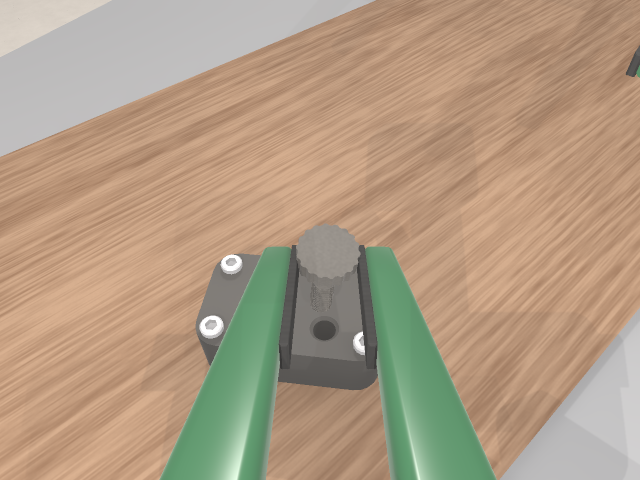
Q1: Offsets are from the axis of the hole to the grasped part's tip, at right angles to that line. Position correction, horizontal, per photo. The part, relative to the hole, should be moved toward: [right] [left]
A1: Right
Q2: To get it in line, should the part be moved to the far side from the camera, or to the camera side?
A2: To the far side from the camera, 1 mm.
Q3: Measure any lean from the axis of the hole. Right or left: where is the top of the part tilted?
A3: right
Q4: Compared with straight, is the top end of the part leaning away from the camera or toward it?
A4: Toward
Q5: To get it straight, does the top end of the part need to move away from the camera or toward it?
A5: Away
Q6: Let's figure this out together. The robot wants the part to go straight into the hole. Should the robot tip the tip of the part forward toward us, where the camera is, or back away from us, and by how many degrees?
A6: Forward toward us, 8.5 degrees.
